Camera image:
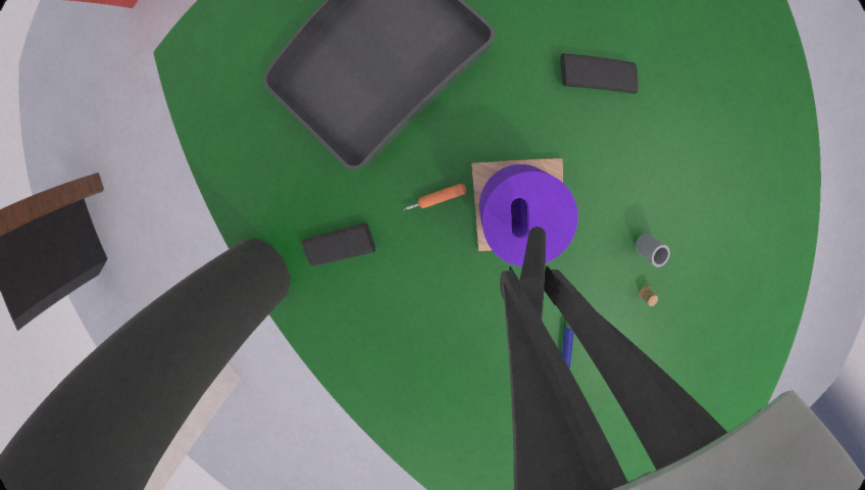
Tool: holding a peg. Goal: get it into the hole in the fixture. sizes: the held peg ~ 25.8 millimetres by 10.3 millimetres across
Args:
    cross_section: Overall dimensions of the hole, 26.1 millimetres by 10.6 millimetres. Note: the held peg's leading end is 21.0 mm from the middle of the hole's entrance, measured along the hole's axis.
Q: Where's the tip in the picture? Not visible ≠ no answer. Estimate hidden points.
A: (537, 247)
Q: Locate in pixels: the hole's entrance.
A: (519, 218)
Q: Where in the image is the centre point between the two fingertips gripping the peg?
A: (527, 277)
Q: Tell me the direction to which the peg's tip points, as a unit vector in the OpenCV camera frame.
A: [0.35, -0.36, 0.87]
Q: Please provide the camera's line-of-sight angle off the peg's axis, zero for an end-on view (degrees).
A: 22 deg
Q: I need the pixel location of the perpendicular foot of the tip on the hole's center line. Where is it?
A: (526, 228)
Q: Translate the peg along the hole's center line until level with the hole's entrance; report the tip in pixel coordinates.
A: (530, 235)
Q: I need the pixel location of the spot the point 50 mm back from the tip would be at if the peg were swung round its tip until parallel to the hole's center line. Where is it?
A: (561, 289)
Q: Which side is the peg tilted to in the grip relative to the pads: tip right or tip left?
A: Right
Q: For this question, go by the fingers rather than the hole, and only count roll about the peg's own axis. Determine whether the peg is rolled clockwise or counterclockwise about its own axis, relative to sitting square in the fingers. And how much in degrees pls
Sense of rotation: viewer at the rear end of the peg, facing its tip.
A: Counterclockwise, 7 deg
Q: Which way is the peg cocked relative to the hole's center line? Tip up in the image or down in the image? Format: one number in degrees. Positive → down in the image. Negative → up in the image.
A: -1
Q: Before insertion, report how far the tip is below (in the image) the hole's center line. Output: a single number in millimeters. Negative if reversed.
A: +11
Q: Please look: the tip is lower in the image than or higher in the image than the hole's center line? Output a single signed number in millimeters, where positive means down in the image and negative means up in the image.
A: +11
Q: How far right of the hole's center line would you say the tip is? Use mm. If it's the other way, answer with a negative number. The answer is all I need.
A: +8
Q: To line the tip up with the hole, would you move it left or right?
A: Left
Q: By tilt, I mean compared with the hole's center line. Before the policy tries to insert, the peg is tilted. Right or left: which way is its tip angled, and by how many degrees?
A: Right, 15 degrees
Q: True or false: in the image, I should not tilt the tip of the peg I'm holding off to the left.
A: False
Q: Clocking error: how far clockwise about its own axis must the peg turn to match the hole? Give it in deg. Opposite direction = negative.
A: 0
